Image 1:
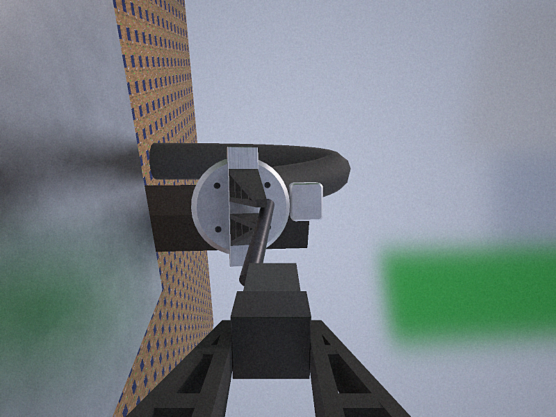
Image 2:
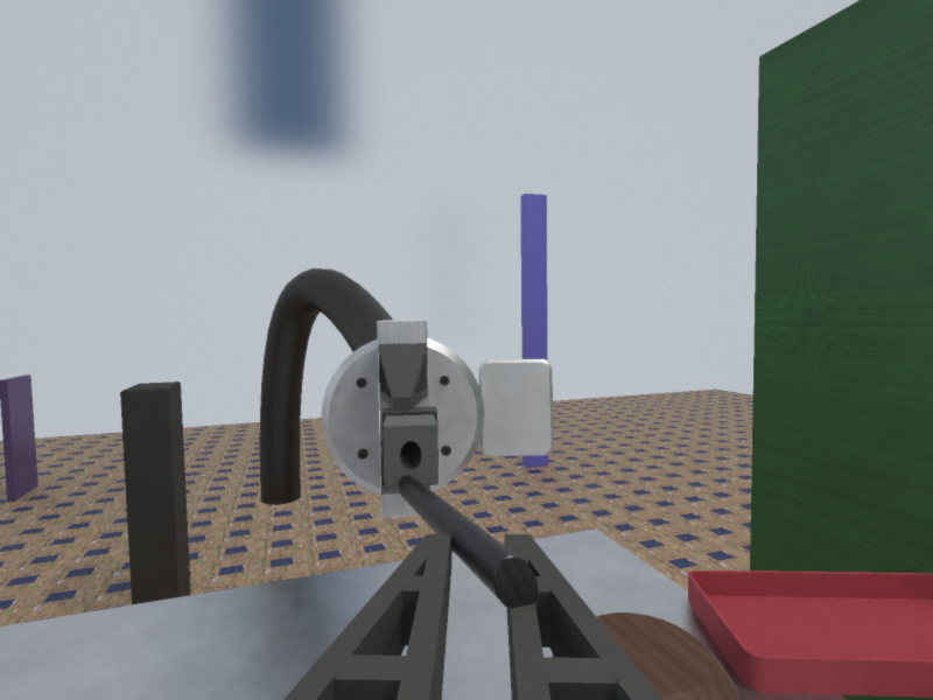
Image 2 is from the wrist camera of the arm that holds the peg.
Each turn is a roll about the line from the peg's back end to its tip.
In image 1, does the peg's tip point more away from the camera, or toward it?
toward

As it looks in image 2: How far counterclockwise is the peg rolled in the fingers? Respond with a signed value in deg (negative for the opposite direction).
28

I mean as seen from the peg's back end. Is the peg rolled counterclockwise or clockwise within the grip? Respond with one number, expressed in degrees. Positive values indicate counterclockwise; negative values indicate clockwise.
28

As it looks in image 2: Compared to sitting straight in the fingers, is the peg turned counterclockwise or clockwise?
counterclockwise
